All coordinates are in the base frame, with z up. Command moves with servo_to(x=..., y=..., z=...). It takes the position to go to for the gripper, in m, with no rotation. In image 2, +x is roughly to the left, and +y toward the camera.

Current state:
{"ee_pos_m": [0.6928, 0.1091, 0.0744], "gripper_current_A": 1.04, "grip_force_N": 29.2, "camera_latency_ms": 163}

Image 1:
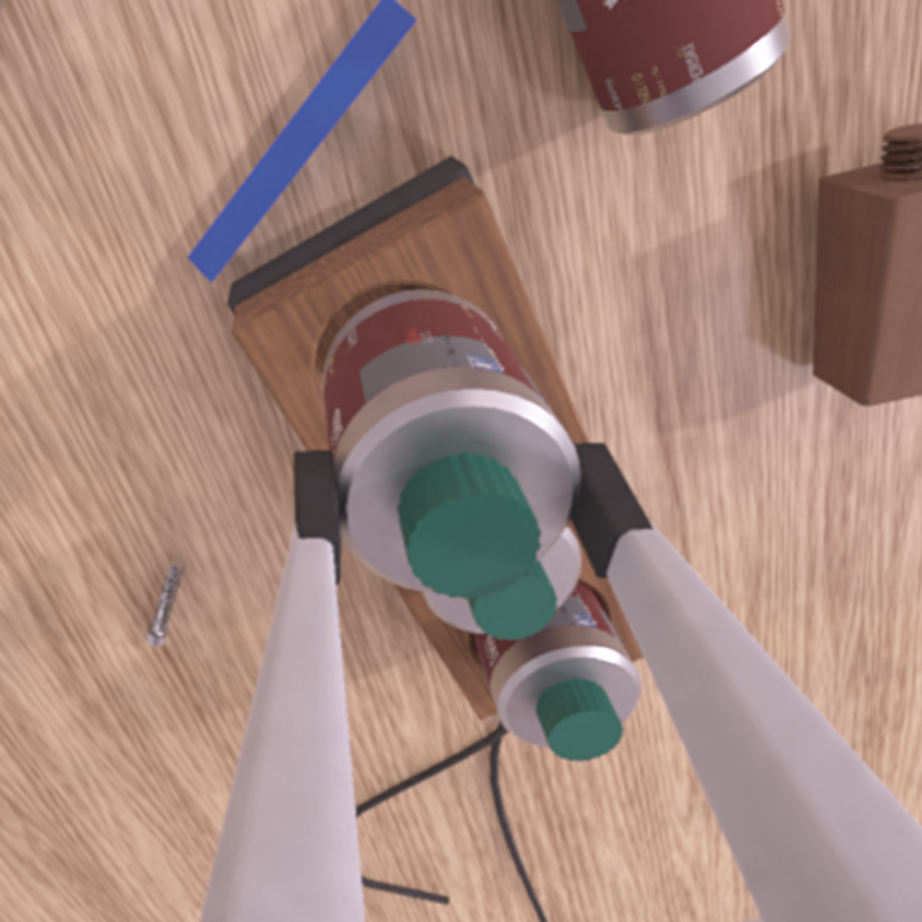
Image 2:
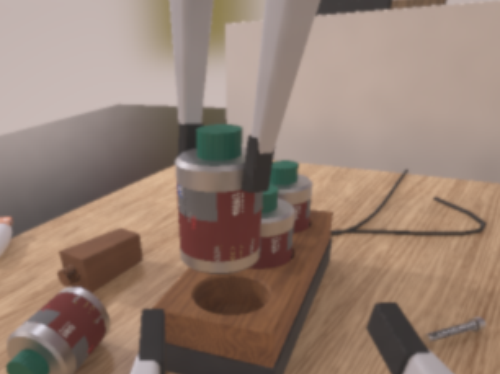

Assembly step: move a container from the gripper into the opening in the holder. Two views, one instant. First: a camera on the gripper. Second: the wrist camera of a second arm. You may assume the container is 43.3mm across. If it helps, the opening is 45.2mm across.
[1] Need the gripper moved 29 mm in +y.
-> servo_to(x=0.6928, y=0.1381, z=0.0744)
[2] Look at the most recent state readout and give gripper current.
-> 1.04 A
